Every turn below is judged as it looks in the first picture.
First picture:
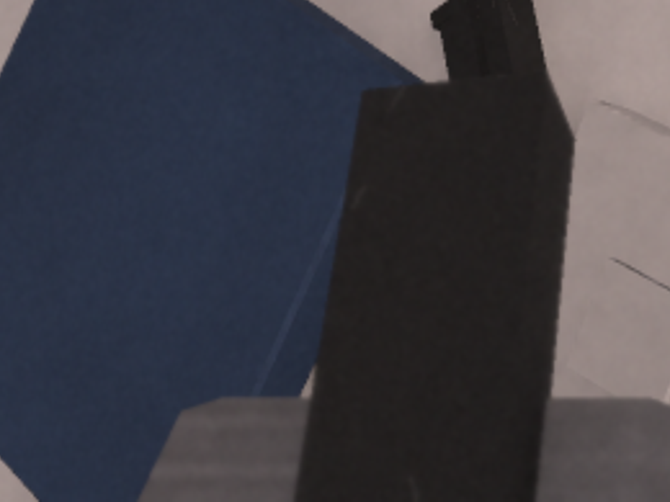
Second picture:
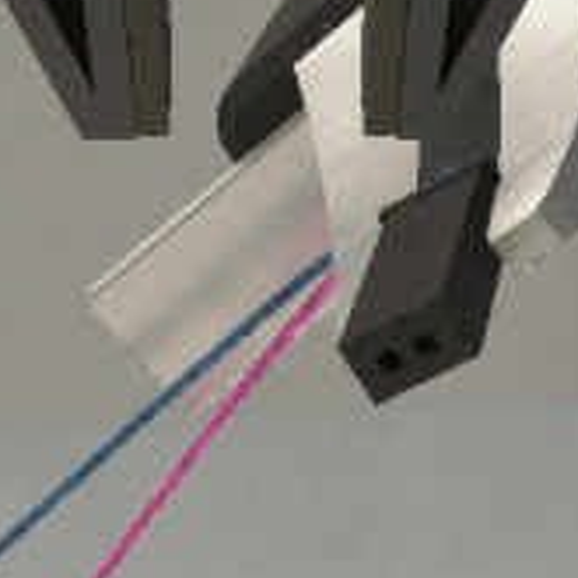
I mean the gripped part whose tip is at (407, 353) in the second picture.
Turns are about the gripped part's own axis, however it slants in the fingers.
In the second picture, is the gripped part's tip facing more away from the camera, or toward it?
Toward

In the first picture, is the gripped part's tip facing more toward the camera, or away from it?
Away

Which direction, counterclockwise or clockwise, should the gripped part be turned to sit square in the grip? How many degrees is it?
Clockwise, 10°

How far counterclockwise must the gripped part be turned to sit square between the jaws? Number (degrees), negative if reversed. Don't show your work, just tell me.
-10
